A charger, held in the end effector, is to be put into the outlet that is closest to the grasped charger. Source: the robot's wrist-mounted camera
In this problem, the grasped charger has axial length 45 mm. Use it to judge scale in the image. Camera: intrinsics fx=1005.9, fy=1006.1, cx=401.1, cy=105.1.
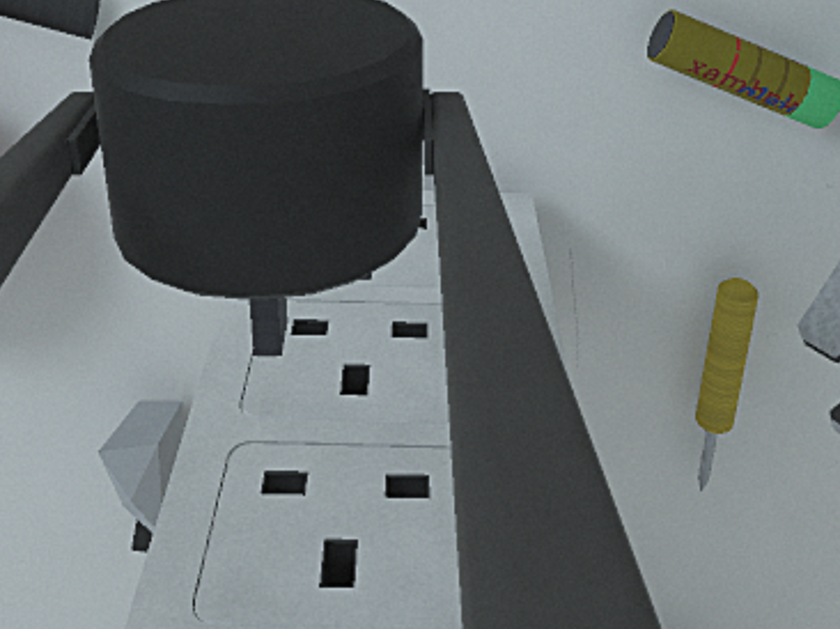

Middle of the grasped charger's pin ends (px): (277, 310)
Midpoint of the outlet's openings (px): (342, 526)
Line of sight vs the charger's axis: 54.7 degrees
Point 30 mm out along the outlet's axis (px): (341, 386)
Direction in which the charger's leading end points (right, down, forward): [0.00, 0.91, 0.41]
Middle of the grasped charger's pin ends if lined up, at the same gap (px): (341, 310)
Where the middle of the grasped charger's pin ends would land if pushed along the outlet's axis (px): (285, 526)
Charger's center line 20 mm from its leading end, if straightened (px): (272, 195)
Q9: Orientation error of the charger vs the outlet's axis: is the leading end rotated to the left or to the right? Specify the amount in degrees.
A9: 1.4 degrees right
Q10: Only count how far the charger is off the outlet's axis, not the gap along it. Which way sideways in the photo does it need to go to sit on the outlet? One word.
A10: right
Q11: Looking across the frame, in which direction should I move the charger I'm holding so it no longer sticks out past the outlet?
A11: To the right.
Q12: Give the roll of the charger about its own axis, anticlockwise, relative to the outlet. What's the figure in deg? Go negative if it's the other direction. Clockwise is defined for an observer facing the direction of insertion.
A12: 0.9
